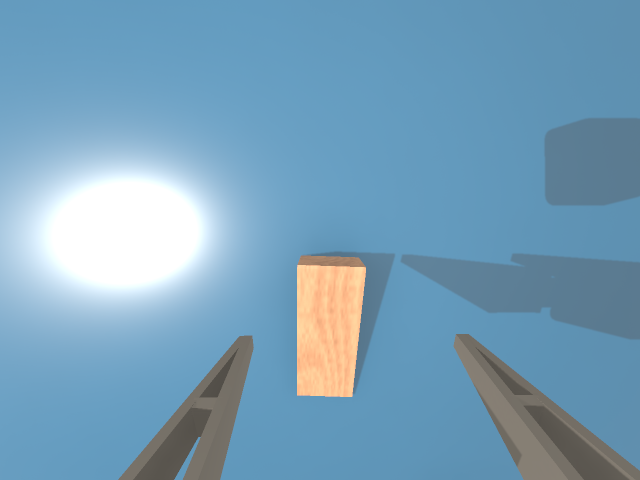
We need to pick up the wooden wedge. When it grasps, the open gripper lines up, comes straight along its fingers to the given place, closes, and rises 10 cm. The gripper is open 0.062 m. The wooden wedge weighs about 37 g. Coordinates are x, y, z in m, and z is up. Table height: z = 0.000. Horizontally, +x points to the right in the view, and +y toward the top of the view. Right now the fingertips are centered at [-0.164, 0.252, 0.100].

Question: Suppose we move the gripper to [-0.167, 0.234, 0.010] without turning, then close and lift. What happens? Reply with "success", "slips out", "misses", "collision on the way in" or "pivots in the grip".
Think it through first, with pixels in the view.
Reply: Open fingertips: [281, 301] and [380, 301]
Their height above the table: 0.010 m
Way in: clear.
The fingers overlap it by 0.013 m from their tips.
Width at the pads: 0.037 m
Once gripped, the pads press on it head-on.
Weight: about 37 g
Center of mass: [328, 313]
The pads can hold that.
Answer: success

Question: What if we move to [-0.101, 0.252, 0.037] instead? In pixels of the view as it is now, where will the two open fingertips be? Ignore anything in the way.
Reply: [401, 285] and [519, 284]

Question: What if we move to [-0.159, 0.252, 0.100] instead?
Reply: [268, 340] and [470, 338]
